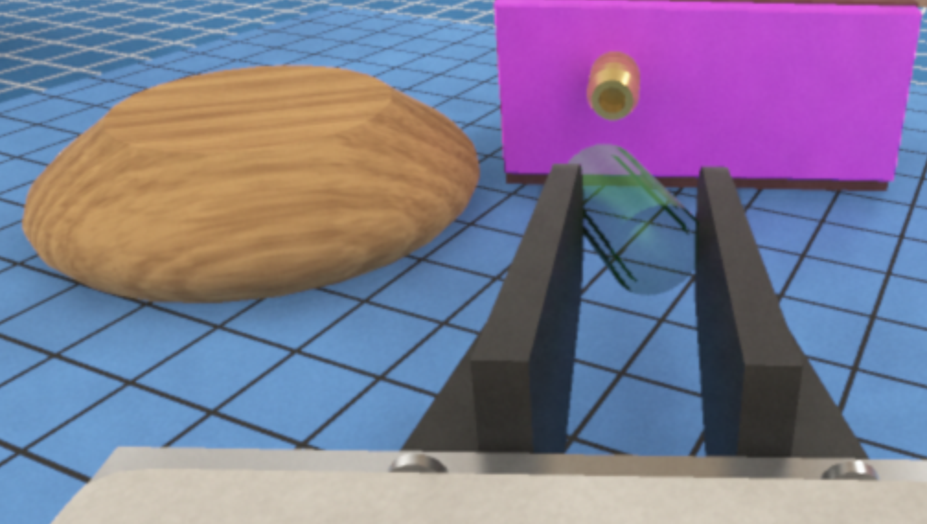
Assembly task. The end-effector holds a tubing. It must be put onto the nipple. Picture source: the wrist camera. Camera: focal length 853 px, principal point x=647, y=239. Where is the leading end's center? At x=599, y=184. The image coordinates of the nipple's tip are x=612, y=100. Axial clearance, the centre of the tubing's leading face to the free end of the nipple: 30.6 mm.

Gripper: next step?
Swing the tubing's tail end 21.1° left and 3.8° to the far side, pivoting on its leading end. Shift the tubing 4.5 mm to the near side. Then push it straight on.
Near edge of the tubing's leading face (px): x=603, y=143
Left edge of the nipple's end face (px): x=591, y=97
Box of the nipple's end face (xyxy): [591, 80, 633, 120]
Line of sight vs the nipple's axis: 18.9°
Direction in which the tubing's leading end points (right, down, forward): [-0.36, -0.42, 0.83]
